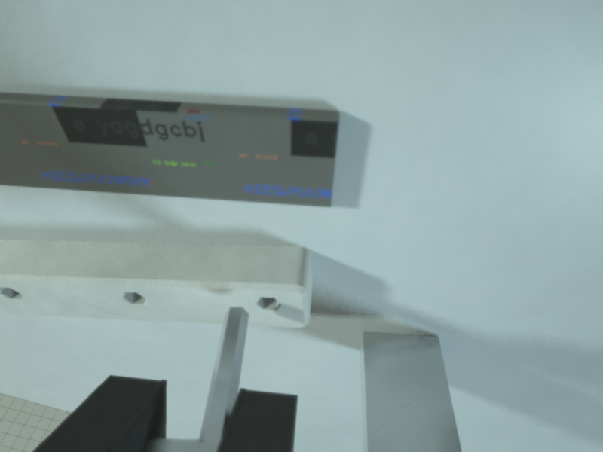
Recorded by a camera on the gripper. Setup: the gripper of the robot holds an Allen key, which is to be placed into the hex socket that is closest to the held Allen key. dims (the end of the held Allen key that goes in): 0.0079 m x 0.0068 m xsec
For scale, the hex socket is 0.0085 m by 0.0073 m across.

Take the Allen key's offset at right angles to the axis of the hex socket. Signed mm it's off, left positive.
9.6 mm
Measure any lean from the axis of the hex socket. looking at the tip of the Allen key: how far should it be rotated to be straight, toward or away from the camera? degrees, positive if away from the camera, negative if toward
-7°
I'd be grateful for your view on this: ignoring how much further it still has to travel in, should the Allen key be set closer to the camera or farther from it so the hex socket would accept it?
farther
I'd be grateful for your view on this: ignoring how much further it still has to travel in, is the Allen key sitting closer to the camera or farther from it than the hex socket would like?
closer
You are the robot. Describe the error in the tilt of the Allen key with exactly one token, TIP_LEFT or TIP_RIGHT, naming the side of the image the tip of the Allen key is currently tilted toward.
TIP_LEFT
